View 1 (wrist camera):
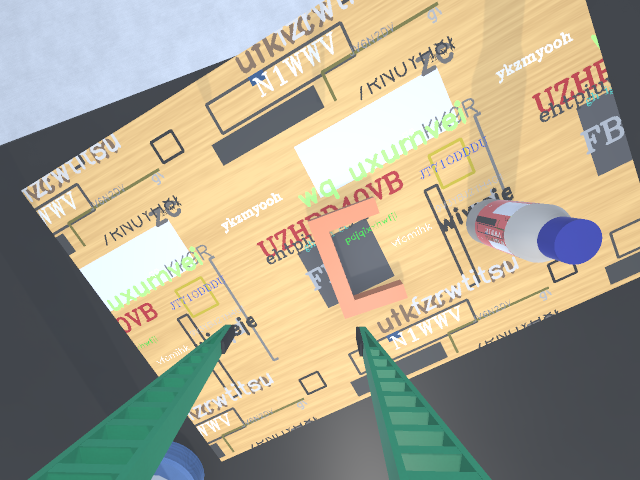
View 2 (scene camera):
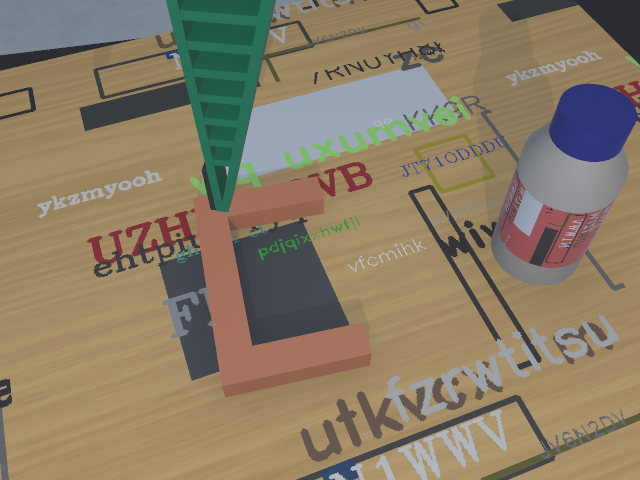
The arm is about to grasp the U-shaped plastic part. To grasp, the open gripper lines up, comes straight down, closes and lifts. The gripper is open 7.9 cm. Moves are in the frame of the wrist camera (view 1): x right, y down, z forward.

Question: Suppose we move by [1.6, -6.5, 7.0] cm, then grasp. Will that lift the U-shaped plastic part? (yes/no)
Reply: yes

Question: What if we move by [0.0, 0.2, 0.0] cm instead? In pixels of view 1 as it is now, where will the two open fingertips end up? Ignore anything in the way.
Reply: [235, 333] and [355, 335]

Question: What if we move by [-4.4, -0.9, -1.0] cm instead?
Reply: [159, 321] and [287, 323]

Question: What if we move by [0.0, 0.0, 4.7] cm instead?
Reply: [252, 311] and [348, 312]

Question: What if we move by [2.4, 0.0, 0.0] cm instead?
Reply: [271, 330] and [392, 332]

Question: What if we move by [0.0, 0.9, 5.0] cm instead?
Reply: [254, 321] and [348, 323]

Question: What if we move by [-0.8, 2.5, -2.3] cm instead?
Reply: [208, 387] and [346, 390]

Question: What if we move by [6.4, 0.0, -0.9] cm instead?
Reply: [334, 334] and [461, 337]

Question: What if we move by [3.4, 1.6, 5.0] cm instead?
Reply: [293, 329] and [388, 331]
